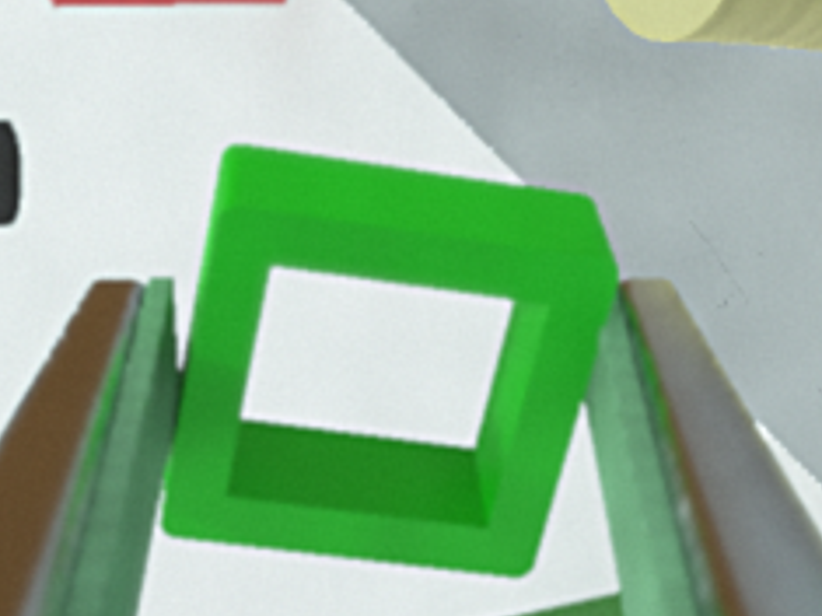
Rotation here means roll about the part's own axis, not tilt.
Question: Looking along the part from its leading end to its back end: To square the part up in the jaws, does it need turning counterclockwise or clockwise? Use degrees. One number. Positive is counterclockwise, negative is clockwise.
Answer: -11
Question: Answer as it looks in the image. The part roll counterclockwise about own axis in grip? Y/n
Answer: No
